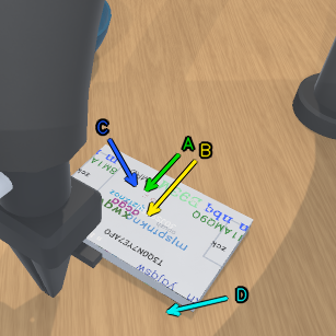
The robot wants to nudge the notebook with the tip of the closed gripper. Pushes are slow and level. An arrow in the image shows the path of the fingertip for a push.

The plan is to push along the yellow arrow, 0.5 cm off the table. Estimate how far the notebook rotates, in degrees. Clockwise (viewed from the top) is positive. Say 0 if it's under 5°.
0
